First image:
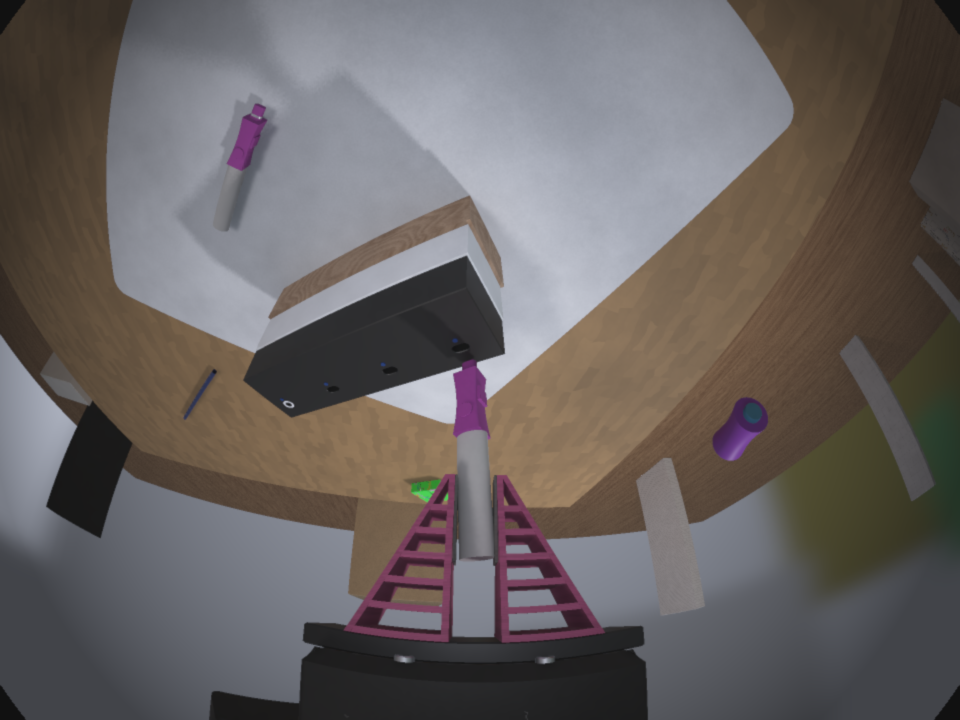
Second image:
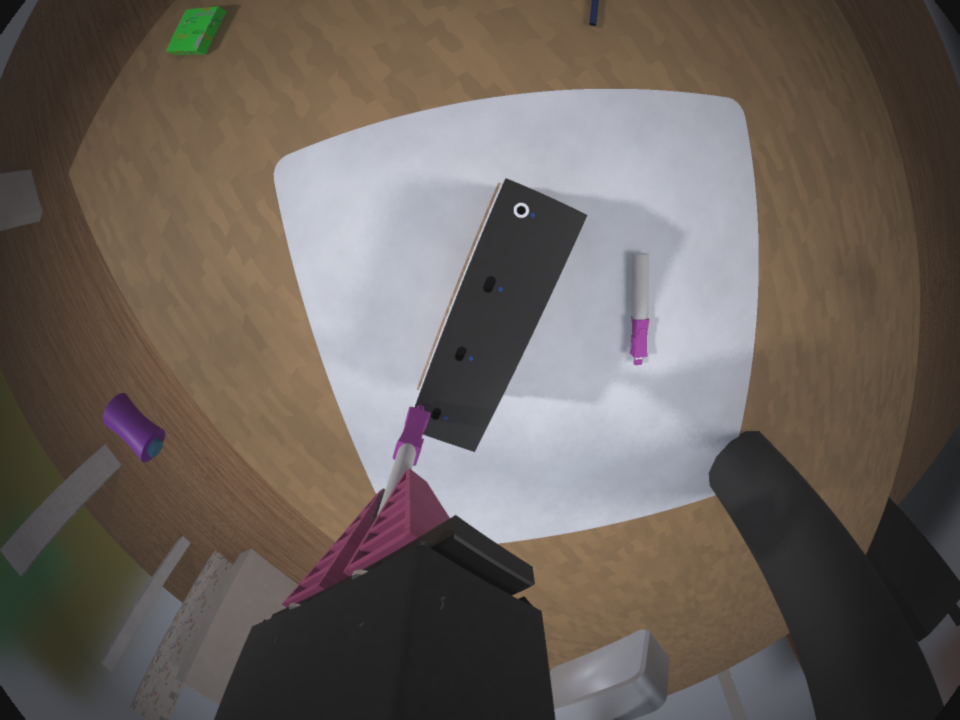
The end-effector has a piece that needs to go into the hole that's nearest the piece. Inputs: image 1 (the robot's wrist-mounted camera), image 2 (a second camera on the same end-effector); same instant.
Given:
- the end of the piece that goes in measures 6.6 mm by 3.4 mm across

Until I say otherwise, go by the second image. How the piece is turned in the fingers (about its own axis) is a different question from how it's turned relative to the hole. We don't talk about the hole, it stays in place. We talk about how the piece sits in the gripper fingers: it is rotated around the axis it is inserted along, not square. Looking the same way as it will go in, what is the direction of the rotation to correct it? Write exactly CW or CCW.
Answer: CW
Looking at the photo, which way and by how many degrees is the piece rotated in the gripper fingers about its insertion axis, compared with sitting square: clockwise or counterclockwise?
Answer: counterclockwise, 28°
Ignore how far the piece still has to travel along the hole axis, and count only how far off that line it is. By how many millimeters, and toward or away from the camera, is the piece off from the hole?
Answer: 0.8 mm toward the camera.
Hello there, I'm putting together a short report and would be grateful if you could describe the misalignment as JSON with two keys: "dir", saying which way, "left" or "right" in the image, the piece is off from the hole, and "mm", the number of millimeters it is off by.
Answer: {"dir": "left", "mm": 8.1}
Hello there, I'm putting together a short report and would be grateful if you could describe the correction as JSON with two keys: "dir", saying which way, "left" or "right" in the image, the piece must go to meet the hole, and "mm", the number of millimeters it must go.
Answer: {"dir": "right", "mm": 8.1}
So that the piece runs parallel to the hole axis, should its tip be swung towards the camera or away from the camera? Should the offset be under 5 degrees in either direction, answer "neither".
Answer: neither
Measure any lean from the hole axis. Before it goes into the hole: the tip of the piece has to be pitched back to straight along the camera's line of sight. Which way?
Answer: Away from the lens
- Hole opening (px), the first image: [460, 348]
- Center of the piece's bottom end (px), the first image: [469, 363]
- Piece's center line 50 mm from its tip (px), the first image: [473, 478]
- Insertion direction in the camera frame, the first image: [-0.02, -0.75, 0.66]
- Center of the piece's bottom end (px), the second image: [419, 410]
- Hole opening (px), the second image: [436, 414]
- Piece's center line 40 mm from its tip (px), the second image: [403, 463]
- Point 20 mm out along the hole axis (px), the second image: [430, 437]
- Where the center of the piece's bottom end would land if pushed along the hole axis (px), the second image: [420, 408]
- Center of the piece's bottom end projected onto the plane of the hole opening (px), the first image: [469, 360]
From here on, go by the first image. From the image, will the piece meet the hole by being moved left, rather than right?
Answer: Yes
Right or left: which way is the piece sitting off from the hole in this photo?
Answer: right
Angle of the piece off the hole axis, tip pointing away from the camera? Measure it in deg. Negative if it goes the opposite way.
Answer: 1
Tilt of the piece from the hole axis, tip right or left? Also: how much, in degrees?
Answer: Left, 1 degree
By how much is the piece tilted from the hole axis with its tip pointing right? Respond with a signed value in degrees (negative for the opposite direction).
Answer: -1
